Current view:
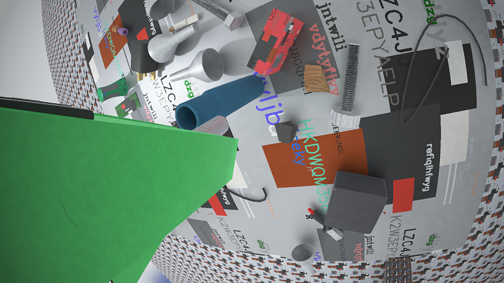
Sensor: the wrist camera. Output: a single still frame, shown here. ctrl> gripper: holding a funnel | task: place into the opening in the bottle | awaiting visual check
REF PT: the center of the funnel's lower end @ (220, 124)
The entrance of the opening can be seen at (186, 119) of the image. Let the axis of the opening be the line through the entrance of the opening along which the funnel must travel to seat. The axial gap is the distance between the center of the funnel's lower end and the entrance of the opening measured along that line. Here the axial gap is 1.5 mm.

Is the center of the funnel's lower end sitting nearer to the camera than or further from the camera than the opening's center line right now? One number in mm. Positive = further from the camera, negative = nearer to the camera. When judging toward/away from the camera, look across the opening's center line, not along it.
-25.7

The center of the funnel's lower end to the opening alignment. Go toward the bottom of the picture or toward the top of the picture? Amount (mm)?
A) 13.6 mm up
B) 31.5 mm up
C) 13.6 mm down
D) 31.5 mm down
A

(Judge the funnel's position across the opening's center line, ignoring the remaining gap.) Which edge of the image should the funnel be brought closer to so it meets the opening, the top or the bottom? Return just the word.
top

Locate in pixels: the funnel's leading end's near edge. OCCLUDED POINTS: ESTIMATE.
(227, 120)

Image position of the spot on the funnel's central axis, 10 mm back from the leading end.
(211, 130)

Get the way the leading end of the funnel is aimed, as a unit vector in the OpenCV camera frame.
[0.36, -0.43, 0.83]

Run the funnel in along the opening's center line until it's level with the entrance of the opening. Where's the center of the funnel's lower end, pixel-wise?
(222, 123)

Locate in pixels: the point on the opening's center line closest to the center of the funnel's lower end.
(184, 119)

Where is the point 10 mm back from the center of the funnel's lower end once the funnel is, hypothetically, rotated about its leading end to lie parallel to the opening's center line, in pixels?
(210, 130)
